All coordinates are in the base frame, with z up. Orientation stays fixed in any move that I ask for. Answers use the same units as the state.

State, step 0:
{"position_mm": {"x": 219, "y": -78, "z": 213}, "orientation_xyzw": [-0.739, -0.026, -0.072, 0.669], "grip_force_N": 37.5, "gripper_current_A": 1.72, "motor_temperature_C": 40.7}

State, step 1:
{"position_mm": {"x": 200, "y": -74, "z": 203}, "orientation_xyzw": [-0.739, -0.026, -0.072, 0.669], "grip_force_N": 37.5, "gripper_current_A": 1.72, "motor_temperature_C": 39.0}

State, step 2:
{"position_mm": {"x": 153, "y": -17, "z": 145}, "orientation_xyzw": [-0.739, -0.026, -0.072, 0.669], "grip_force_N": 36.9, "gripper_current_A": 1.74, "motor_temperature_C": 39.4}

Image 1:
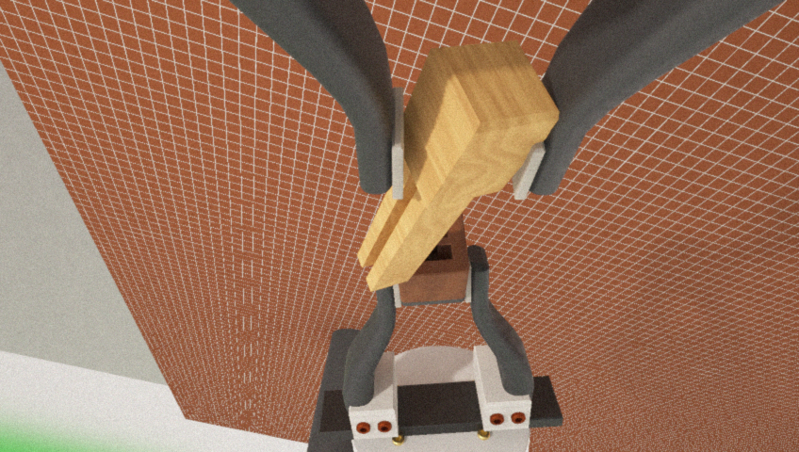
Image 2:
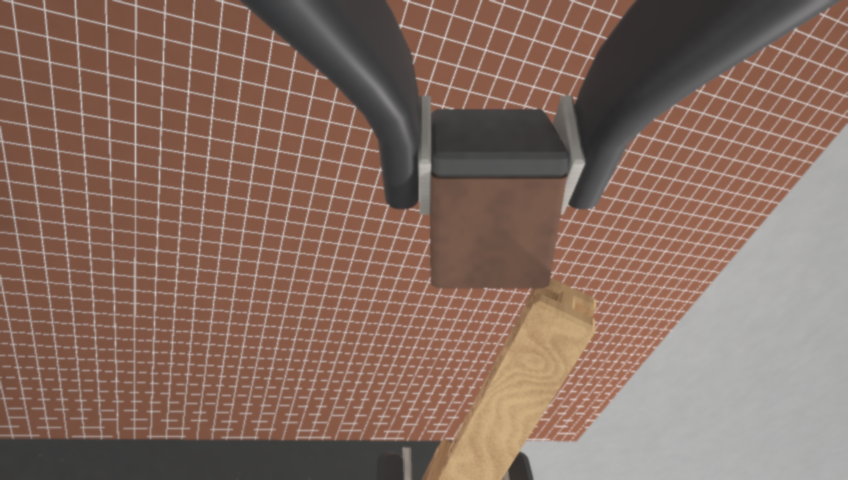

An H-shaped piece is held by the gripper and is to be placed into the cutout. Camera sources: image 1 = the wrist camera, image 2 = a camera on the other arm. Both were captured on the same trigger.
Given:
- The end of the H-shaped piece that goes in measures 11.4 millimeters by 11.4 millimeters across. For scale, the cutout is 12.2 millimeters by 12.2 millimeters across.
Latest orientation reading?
[-0.739, -0.026, -0.072, 0.669]
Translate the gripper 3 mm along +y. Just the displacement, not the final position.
{"x": 0, "y": 3, "z": 0}
